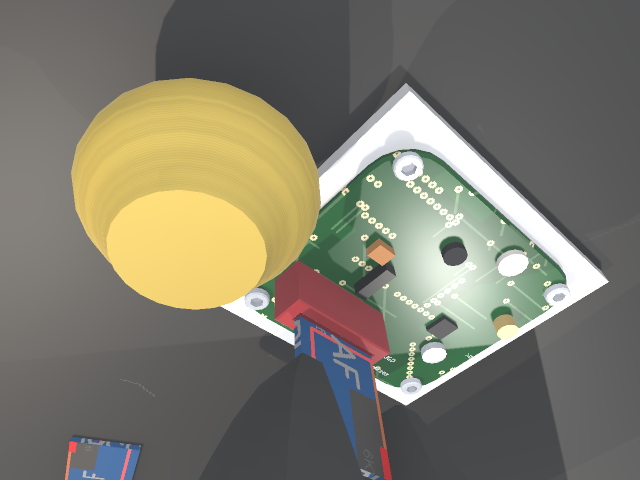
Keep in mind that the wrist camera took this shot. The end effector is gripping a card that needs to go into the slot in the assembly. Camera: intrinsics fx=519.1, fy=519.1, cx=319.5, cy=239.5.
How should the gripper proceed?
It's lined up and straight, so slide it straight in.
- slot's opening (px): (334, 338)
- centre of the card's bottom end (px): (334, 338)
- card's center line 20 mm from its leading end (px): (341, 411)
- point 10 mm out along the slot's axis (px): (338, 371)
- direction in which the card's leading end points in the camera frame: [-0.06, -0.63, 0.77]
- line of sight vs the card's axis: 50 deg
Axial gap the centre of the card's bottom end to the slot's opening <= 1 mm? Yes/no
yes
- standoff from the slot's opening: 0.2 mm
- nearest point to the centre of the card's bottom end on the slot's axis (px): (335, 338)
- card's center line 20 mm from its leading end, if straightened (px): (341, 411)
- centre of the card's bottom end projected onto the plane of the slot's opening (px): (334, 338)
